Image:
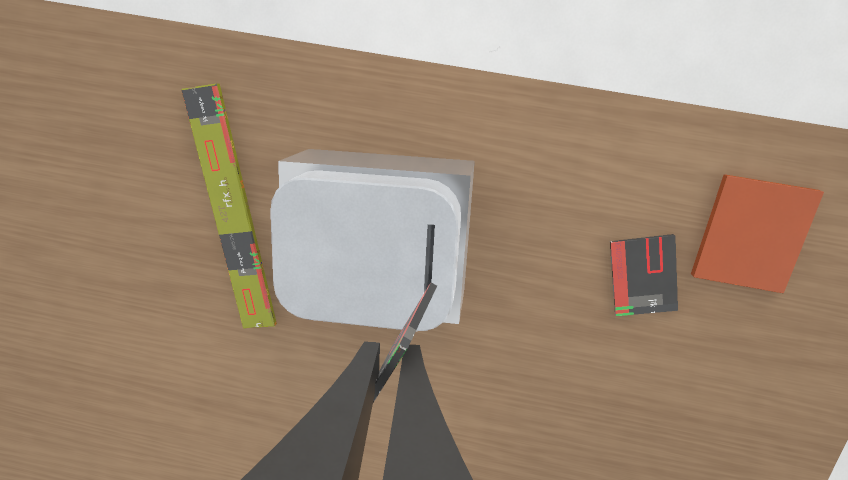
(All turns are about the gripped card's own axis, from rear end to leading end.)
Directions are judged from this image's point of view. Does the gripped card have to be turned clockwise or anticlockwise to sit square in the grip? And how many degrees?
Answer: Anticlockwise, 25°
